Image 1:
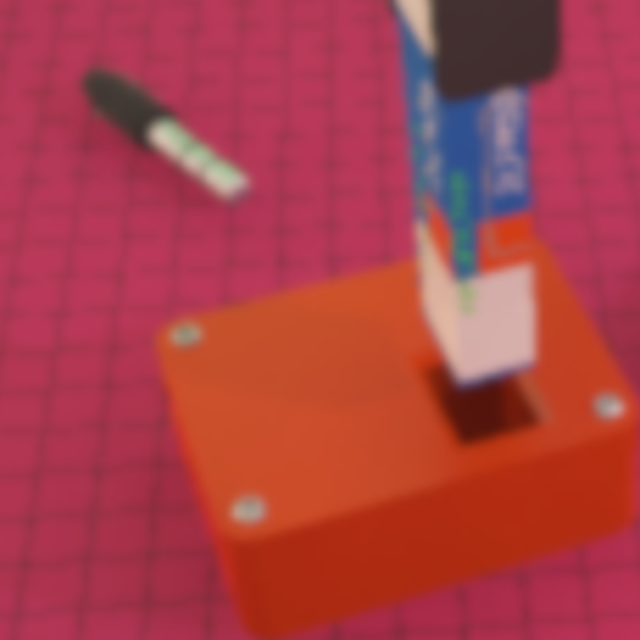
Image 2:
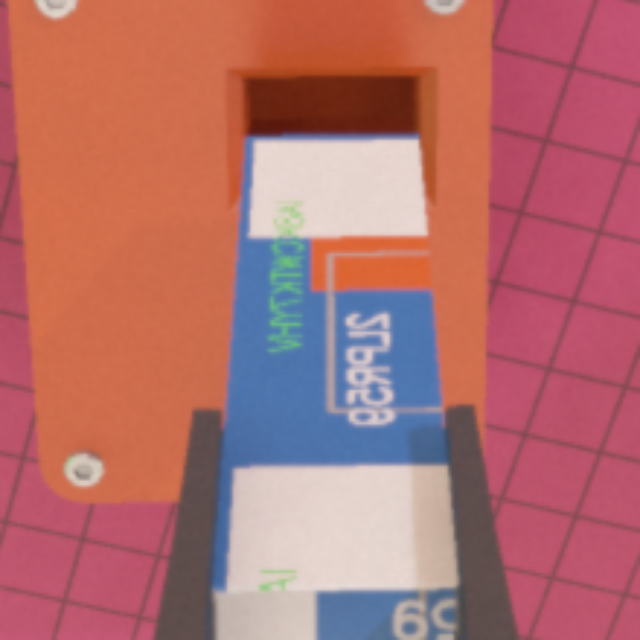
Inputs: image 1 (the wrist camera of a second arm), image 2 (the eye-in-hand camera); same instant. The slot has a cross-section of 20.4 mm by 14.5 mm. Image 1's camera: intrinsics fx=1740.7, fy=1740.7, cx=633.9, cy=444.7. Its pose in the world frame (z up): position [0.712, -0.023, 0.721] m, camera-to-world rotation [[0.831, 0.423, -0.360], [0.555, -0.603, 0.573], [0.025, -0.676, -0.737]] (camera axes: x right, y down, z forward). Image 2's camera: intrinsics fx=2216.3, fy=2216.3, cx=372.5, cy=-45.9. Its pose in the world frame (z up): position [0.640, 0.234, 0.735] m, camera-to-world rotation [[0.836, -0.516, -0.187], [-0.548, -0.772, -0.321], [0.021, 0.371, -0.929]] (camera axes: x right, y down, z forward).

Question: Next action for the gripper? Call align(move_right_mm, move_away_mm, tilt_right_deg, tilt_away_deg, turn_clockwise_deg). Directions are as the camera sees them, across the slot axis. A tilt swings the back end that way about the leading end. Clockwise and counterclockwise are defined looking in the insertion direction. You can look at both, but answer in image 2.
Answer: align(0.0, 0.0, 0, 0, 0)
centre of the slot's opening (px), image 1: [481, 388]
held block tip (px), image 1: [478, 340]
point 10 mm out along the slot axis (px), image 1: [478, 346]
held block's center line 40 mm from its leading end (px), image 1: [467, 147]
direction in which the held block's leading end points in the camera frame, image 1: [-0.02, 0.68, 0.74]
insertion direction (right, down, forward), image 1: [-0.02, 0.68, 0.74]
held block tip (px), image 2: [332, 187]
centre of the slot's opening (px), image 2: [332, 140]
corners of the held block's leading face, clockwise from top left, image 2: [245, 135], [418, 133], [417, 237], [248, 239]
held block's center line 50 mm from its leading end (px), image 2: [334, 451]
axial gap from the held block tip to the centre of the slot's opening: 11.4 mm
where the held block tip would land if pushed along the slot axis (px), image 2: [332, 140]
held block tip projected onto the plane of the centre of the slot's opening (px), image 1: [481, 388]
